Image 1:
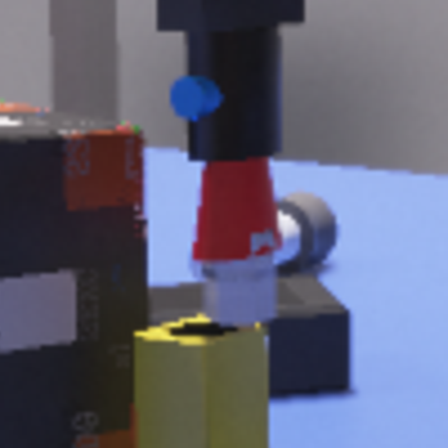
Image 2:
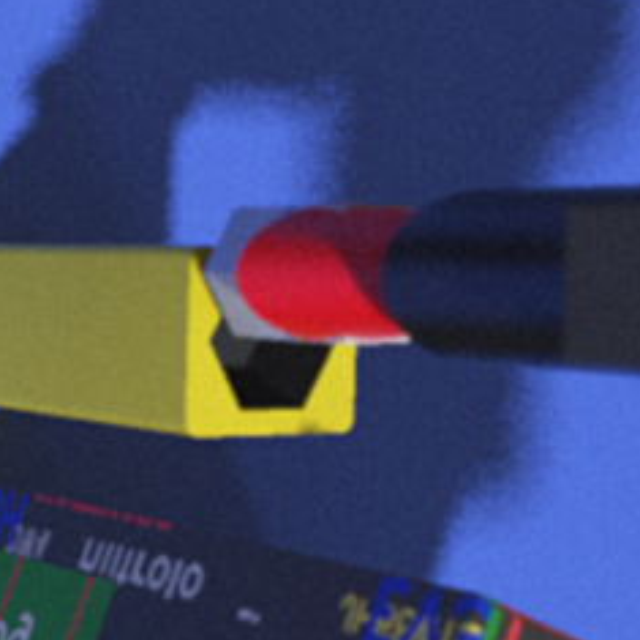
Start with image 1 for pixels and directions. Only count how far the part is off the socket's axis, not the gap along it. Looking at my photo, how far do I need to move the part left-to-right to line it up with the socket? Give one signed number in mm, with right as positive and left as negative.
-5 mm

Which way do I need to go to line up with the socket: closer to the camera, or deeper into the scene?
Deeper into the scene.

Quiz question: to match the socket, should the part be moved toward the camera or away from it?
Away from it
